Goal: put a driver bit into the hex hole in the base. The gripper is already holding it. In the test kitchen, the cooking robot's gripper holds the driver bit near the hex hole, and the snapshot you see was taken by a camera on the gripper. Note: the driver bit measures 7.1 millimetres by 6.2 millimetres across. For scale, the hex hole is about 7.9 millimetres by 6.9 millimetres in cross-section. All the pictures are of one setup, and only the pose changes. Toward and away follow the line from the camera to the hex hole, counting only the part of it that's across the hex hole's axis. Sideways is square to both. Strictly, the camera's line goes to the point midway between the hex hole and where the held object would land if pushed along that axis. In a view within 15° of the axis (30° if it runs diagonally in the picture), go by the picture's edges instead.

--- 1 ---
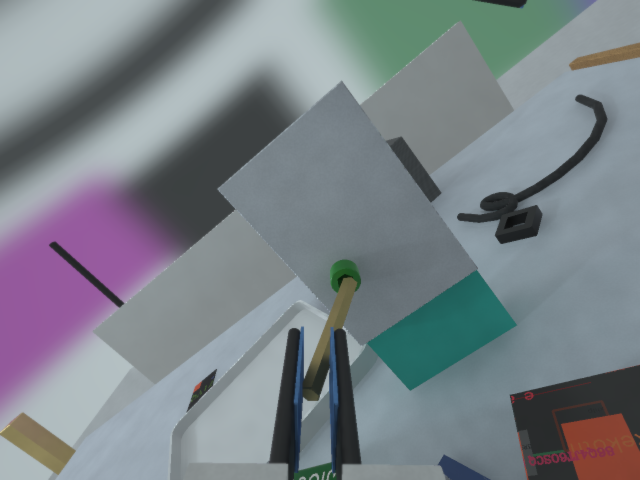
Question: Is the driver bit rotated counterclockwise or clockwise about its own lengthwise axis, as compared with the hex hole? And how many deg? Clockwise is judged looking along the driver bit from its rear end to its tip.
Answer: 21 degrees clockwise
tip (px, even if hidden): (349, 282)
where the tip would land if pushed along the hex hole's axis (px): (349, 280)

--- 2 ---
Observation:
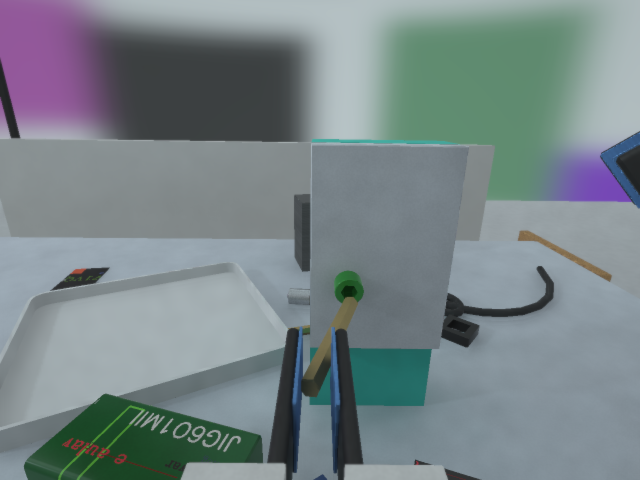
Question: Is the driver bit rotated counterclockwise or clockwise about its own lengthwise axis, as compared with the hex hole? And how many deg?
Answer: 11 degrees counterclockwise
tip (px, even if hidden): (350, 303)
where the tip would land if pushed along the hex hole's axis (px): (349, 294)

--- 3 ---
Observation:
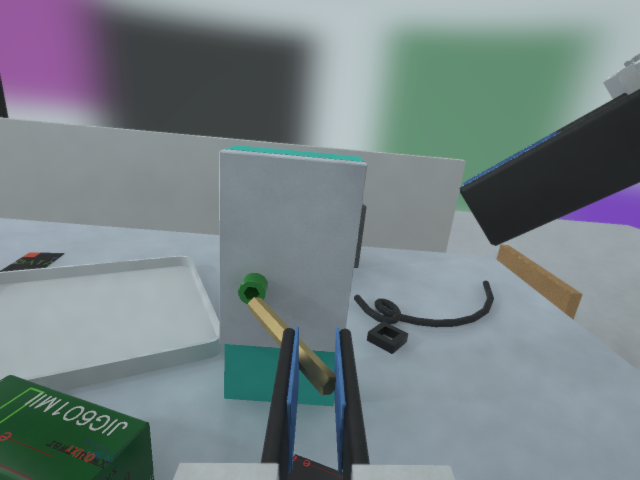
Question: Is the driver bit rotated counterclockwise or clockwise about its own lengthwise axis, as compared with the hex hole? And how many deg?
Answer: 19 degrees clockwise
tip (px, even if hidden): (254, 303)
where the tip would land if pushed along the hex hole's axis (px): (262, 282)

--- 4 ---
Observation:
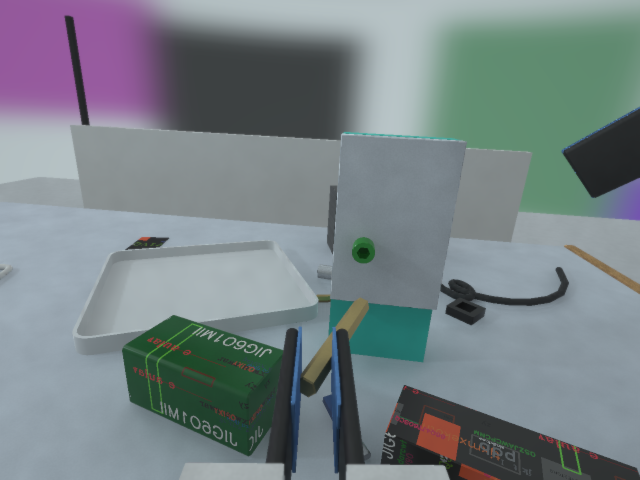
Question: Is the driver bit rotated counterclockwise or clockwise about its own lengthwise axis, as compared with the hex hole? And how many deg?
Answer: 13 degrees clockwise
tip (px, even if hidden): (362, 304)
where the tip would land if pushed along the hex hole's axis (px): (363, 257)

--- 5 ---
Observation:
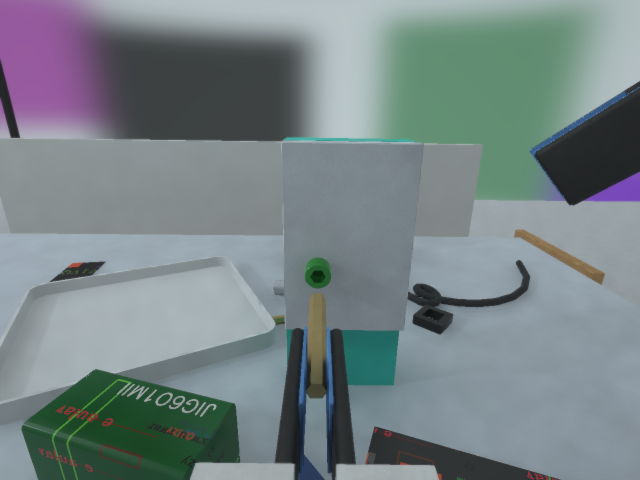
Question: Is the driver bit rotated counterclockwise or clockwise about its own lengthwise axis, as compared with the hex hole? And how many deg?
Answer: 0 degrees
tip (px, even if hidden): (317, 298)
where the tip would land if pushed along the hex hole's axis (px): (317, 276)

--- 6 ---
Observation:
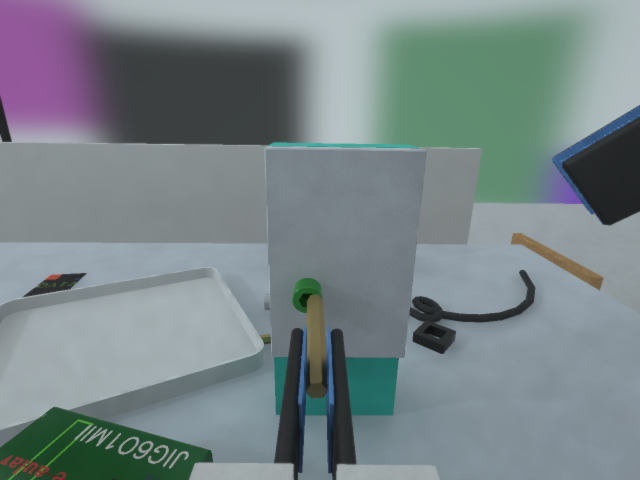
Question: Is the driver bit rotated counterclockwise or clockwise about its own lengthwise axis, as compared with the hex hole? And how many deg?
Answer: 4 degrees counterclockwise
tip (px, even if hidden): (314, 300)
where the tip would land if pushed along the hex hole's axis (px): (314, 300)

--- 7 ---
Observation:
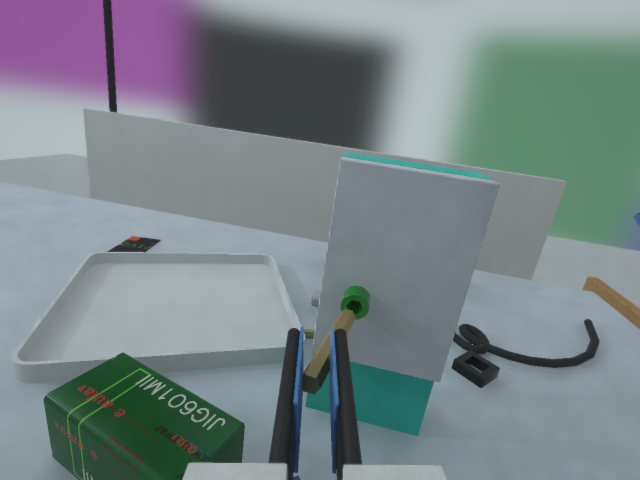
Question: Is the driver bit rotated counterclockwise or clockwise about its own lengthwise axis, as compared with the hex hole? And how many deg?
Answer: 1 degree counterclockwise
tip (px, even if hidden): (347, 315)
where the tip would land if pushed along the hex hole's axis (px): (350, 306)

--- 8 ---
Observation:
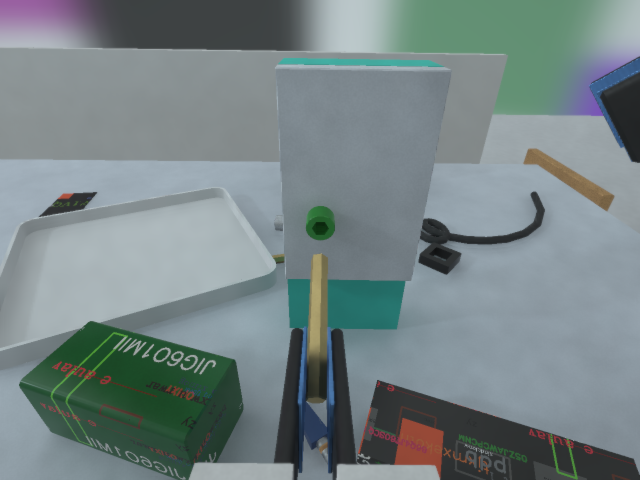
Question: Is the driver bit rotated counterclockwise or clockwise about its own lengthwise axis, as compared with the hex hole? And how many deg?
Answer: 16 degrees counterclockwise
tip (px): (319, 258)
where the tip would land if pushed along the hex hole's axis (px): (319, 233)
